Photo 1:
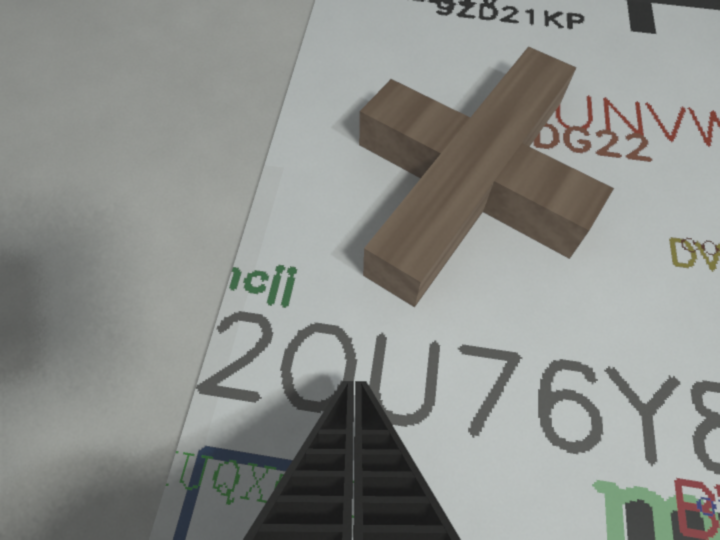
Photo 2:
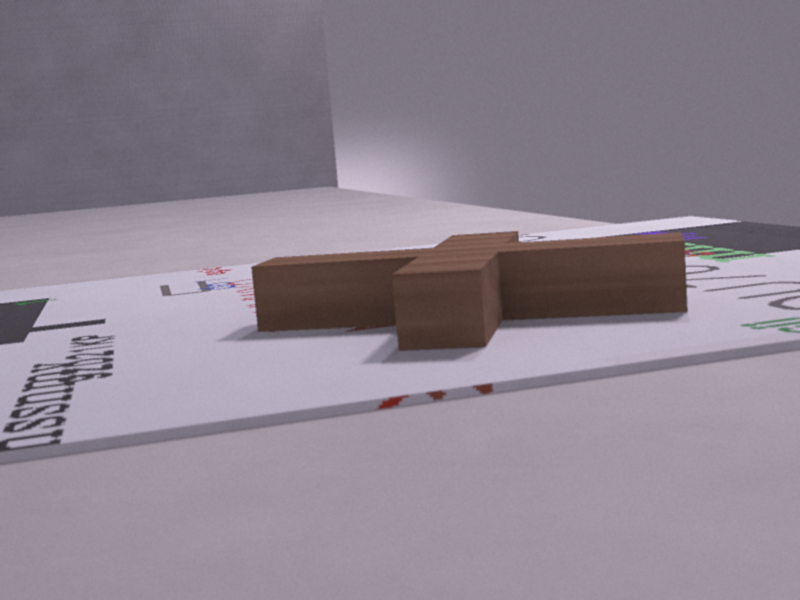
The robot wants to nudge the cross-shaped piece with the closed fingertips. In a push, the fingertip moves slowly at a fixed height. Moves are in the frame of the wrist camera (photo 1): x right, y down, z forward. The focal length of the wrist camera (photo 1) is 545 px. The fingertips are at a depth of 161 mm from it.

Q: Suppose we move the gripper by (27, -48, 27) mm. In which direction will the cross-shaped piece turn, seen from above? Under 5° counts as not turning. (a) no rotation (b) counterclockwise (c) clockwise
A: a
